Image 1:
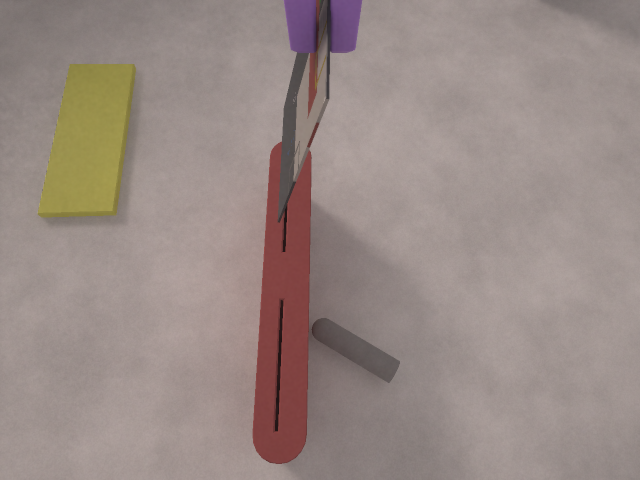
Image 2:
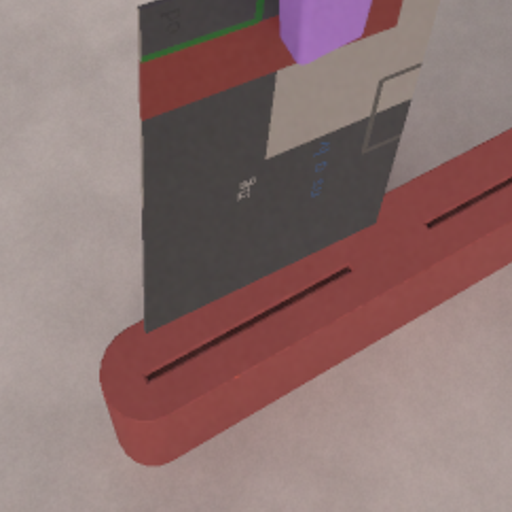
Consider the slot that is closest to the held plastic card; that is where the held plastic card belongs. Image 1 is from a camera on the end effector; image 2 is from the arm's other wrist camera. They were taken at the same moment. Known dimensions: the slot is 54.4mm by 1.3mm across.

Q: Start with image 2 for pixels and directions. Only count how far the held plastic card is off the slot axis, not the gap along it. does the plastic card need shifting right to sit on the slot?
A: no
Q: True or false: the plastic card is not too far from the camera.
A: True
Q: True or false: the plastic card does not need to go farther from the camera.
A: False
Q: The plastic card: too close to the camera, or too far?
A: Too close
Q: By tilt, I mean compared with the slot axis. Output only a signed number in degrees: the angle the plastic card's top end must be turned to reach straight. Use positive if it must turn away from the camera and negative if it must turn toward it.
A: -10.7
